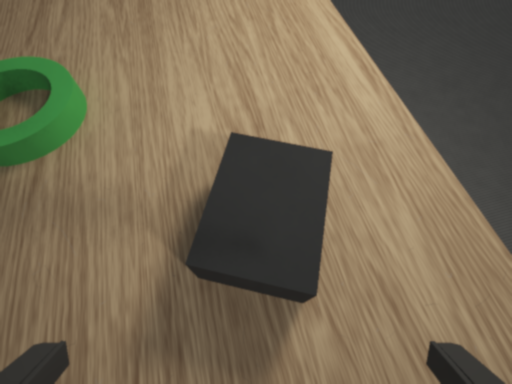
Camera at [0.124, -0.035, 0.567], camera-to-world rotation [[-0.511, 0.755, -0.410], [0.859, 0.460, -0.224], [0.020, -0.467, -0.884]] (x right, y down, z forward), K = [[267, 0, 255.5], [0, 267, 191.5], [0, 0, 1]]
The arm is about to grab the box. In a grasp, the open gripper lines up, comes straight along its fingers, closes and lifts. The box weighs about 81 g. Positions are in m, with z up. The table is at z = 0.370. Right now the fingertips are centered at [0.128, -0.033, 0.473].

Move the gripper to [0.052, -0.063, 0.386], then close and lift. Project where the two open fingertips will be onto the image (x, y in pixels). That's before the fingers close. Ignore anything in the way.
[194, 215] and [342, 216]

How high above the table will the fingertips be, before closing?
0.016 m

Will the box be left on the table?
No.

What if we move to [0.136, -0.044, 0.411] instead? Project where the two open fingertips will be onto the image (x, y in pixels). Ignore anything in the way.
[112, 345] and [329, 346]
